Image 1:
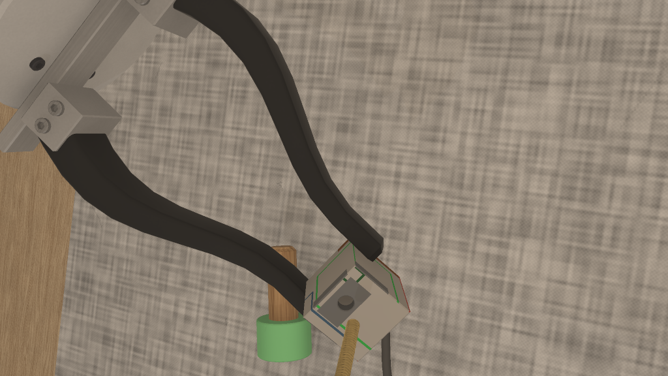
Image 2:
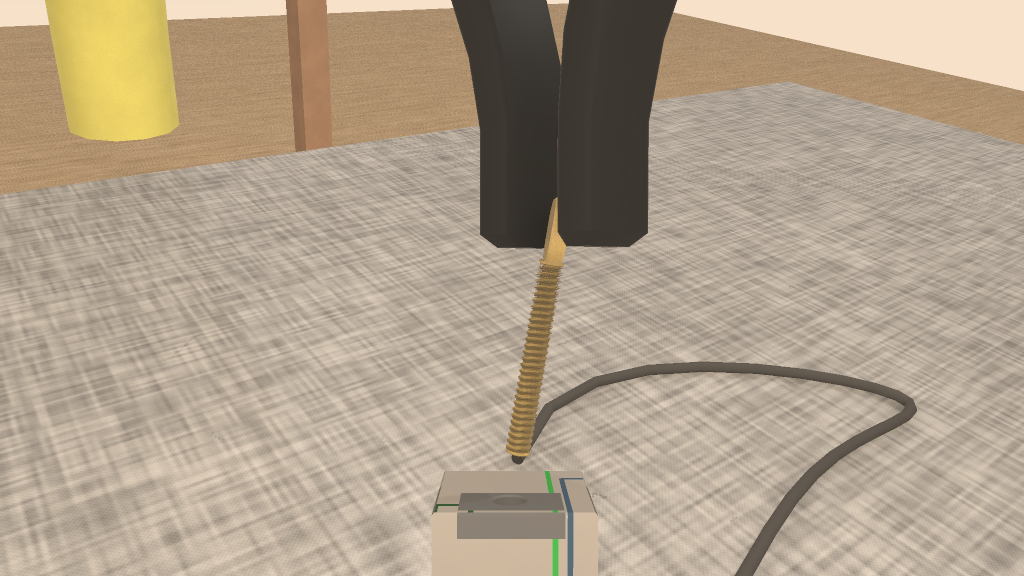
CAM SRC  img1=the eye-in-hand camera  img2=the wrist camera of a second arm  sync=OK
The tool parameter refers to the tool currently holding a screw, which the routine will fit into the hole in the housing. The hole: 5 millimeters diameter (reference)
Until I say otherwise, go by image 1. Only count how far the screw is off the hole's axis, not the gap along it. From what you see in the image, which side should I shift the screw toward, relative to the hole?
The left
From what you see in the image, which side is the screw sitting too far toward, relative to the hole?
The right
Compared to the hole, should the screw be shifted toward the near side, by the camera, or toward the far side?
Toward the near side, 4 mm.
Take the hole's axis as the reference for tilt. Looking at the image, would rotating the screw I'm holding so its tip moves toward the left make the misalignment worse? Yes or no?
No
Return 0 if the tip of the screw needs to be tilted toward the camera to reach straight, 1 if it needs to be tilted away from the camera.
1
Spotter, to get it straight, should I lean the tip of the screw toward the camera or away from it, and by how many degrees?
Away from the camera, 4°
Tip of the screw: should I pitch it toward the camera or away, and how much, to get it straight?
Away, 4°
